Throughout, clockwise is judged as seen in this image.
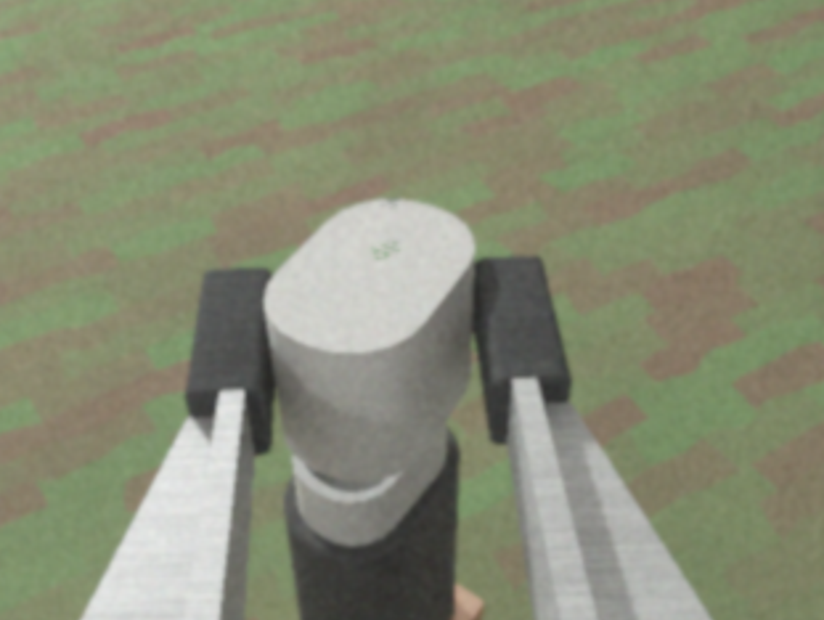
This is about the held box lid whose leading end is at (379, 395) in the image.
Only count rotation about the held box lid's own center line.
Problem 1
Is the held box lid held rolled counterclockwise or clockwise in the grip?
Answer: clockwise
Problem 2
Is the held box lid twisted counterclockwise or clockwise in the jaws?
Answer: clockwise
